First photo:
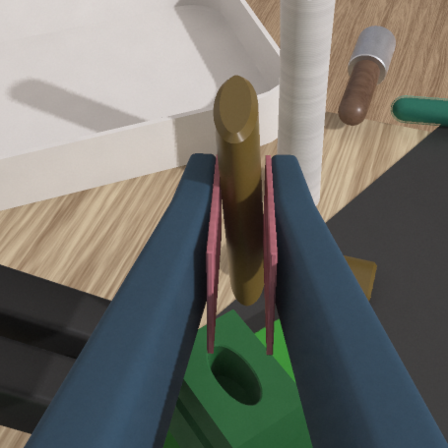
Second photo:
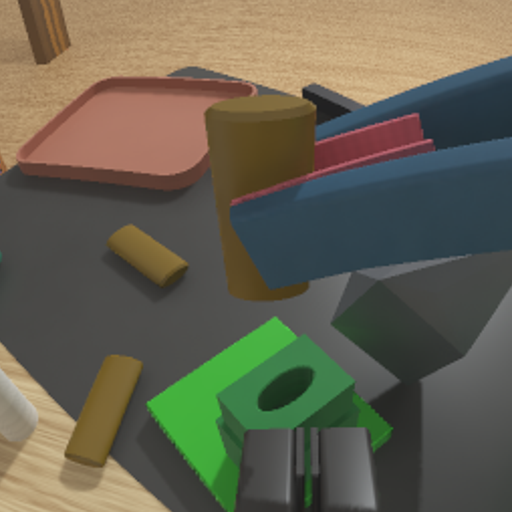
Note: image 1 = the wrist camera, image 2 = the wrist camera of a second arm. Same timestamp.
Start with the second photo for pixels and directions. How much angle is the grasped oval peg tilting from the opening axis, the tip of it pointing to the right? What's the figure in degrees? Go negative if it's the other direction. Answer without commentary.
-1
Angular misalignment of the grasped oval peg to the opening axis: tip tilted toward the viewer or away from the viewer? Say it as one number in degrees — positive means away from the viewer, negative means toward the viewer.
2
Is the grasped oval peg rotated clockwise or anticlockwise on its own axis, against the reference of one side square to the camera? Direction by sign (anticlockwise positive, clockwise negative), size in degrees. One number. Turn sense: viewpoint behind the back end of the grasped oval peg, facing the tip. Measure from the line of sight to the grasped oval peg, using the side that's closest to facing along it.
0
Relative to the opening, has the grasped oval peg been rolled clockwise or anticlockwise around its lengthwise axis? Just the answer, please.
clockwise
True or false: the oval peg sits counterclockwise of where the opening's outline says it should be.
False.
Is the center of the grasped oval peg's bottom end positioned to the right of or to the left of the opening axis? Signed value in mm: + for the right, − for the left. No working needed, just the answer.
-2
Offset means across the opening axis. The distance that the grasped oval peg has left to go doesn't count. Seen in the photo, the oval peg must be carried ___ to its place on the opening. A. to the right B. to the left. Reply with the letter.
A
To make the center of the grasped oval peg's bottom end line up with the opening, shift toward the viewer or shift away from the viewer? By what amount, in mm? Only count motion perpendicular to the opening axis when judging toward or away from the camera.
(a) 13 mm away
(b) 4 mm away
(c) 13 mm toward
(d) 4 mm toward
d
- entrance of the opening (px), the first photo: (233, 373)
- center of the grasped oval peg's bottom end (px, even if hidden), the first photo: (247, 274)
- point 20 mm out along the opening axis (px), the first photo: (231, 329)
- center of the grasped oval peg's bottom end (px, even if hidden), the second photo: (269, 290)
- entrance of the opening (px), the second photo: (285, 388)
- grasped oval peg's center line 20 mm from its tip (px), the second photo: (265, 228)
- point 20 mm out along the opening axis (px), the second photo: (283, 348)
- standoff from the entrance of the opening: 38 mm
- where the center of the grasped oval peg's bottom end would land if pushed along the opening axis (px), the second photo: (276, 377)
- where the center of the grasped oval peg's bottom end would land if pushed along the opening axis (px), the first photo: (249, 365)
